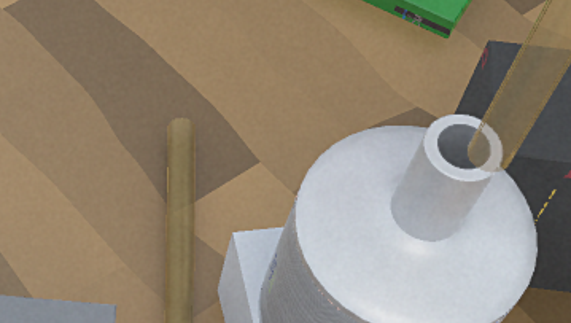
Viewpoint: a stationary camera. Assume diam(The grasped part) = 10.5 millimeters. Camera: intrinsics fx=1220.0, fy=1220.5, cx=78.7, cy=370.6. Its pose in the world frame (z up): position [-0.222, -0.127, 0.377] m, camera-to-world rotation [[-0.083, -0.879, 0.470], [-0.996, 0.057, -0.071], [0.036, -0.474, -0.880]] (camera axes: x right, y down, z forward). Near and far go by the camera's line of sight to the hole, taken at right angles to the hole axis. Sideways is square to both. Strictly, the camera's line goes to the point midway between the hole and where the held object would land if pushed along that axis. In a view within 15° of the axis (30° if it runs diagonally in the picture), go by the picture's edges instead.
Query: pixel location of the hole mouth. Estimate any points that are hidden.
(464, 146)

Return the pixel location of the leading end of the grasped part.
(489, 153)

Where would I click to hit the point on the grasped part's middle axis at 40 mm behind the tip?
(550, 46)

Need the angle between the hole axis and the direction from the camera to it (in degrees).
39 degrees

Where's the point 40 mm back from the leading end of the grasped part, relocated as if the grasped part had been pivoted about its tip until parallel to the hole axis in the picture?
(557, 46)

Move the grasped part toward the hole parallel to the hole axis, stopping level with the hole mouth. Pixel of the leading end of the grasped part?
(466, 190)

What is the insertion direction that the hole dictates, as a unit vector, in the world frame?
[0.08, 0.01, -1.00]

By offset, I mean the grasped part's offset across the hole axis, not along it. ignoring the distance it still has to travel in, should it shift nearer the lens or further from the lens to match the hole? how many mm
further from the lens, 11.7 mm

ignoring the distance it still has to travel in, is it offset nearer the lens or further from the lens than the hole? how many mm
nearer the lens, 11.7 mm

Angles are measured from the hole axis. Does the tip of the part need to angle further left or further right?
Further left

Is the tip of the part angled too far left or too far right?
Too far right

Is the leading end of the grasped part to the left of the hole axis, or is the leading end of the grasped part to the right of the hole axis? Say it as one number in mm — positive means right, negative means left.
6.2

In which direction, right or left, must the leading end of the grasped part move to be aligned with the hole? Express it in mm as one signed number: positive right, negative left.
-6.2

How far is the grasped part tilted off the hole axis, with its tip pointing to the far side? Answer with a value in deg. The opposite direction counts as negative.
1

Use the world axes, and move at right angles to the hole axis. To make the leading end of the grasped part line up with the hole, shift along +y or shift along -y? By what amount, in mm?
-y, 2.2 mm
